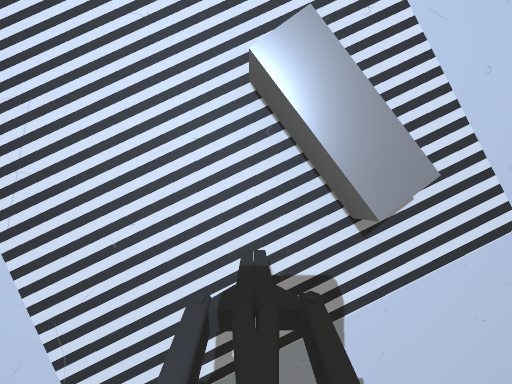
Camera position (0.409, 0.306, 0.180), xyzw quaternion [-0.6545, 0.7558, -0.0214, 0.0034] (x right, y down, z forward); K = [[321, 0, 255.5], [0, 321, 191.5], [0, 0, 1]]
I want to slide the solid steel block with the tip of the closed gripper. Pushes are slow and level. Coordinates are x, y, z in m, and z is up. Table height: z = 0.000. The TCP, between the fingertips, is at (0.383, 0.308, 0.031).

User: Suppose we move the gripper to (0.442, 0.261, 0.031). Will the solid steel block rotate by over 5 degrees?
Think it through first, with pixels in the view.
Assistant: The push goes from (253, 259) to (334, 120).
In the view, it goes mostly up.
The center of mass is at (333, 122). Projected to the push's height, it's at (340, 115).
The push's line passes through the center of mass.
Pushing up, through the center of mass, slides it with almost no turn.
Answer: No
